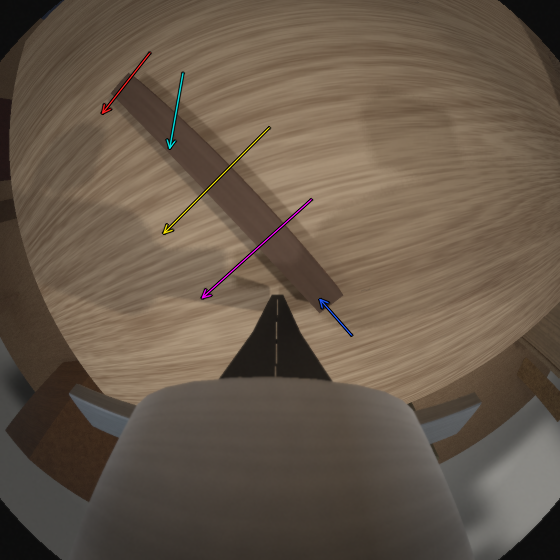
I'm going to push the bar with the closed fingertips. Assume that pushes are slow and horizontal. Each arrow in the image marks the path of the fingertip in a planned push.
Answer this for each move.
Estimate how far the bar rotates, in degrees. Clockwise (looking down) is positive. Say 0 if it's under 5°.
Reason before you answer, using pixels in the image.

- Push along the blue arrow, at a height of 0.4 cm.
Center of mass: [212, 171]
Path: [351, 335] to [320, 299]
Looking along the push, its line passes 0.4 cm left of the center of mass.
That leaves almost no lever to turn it.
Answer: 0
